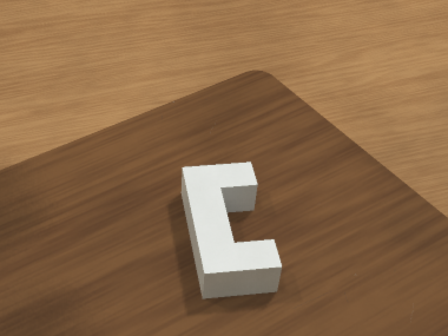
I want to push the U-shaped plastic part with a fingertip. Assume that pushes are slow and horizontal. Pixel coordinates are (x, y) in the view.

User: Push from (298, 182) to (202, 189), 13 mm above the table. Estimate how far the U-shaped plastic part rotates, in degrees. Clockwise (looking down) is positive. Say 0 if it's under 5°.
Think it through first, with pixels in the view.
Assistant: In the view, it goes mostly left.
The center of mass is at (221, 227).
The push's line passes above the center of mass.
Pushing left, above the center of mass, turns it counterclockwise.
Answer: -37
